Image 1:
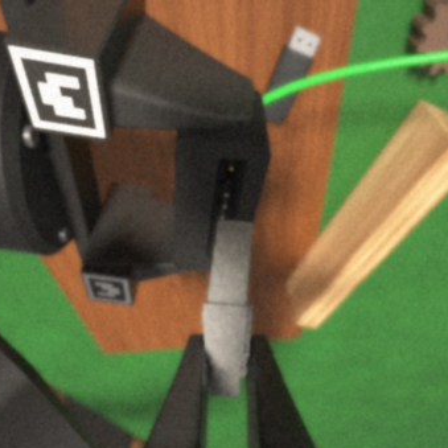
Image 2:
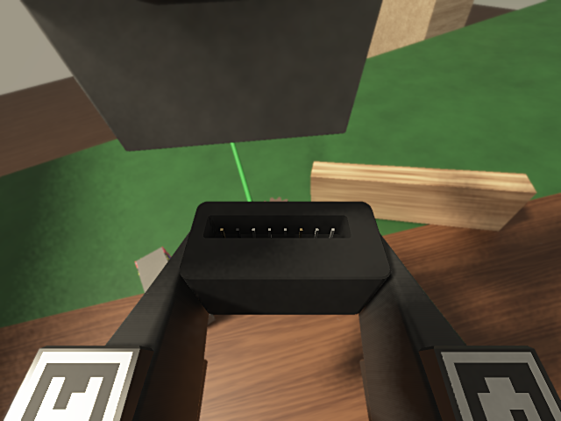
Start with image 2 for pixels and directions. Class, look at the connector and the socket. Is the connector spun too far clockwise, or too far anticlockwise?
anticlockwise
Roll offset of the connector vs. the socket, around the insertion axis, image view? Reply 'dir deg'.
ccw 7
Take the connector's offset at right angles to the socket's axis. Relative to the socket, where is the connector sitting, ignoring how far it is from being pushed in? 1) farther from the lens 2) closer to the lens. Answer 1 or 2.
1
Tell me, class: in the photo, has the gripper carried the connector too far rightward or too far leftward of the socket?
It has carried it too far leftward.
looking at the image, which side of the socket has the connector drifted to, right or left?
left
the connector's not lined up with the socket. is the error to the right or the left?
to the left
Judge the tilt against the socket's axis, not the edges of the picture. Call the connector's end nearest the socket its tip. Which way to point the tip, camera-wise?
Toward the camera.
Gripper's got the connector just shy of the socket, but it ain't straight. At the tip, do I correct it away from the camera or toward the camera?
Toward
